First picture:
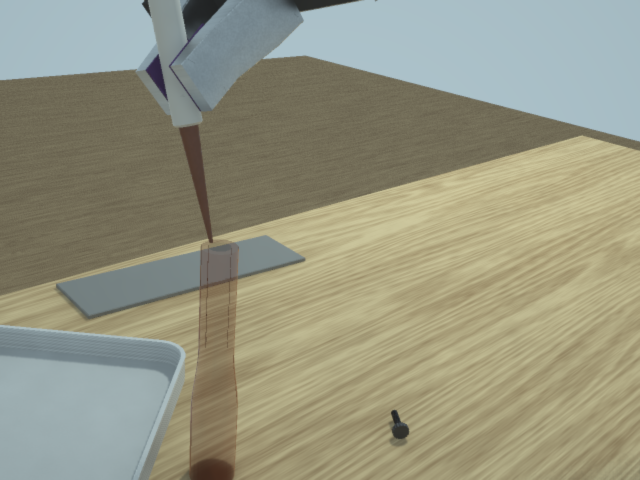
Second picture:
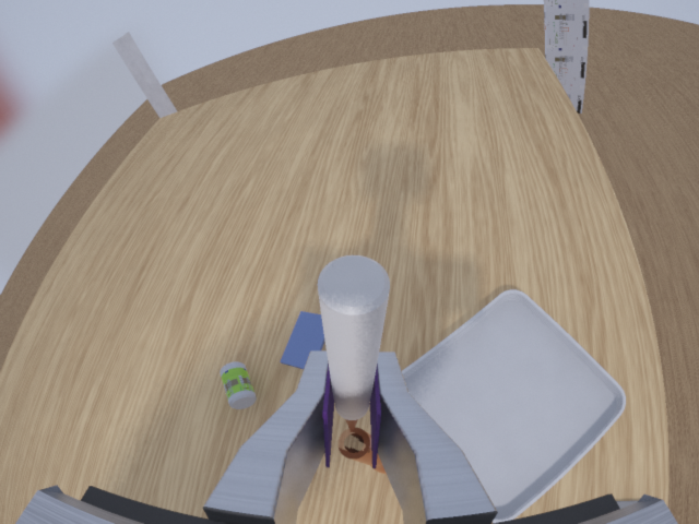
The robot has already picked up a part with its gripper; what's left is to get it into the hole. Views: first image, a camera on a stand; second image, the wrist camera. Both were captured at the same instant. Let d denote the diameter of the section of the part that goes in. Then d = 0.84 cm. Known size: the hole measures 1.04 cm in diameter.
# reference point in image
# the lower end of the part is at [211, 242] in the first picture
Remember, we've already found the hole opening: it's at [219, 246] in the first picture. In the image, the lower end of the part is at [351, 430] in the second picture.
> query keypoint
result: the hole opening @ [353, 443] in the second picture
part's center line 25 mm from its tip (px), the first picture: [200, 186]
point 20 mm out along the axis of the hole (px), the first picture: [221, 204]
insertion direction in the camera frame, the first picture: [-0.08, 0.92, 0.39]
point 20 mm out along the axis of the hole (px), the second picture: [342, 437]
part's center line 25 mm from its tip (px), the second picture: [351, 420]
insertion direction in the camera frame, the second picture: [0.28, 0.58, 0.76]
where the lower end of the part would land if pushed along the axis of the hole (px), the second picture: [353, 431]
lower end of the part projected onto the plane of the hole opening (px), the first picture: [211, 250]
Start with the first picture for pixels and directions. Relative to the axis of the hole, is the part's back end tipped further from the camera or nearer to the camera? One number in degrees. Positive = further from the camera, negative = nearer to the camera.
10
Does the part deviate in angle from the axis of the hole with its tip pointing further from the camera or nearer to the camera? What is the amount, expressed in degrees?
nearer, 10°
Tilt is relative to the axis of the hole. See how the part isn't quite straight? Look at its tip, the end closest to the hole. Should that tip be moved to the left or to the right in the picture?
Left
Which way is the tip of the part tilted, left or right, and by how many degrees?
Right, 12 degrees
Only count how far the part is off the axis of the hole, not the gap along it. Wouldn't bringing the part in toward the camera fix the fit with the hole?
No
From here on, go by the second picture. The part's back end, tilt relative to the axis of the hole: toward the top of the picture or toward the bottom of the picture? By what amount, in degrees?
up, 1°
